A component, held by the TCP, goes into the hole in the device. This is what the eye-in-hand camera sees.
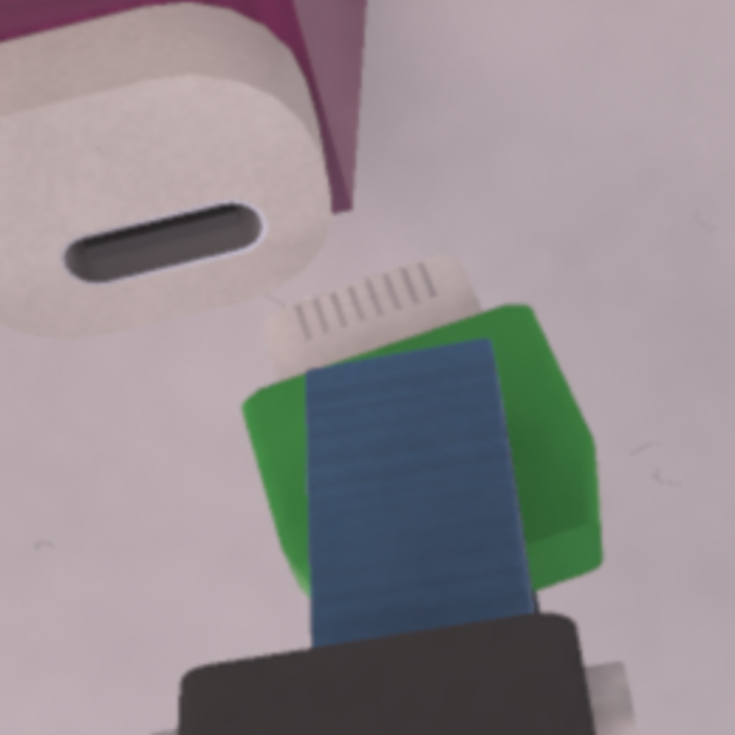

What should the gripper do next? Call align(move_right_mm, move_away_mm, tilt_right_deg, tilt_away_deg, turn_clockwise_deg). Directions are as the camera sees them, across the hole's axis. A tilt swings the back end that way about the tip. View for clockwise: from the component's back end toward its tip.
align(-14.8, 3.3, -7, -1, 0)
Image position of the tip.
[363, 300]
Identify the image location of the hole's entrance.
[163, 243]
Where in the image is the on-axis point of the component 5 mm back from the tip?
[381, 348]
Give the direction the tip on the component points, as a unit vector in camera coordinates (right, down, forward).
[-0.28, -0.77, 0.57]
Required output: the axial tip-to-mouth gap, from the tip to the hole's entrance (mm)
12 mm
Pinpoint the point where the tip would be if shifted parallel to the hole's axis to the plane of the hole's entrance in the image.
[342, 191]
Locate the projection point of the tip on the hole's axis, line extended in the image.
[171, 354]
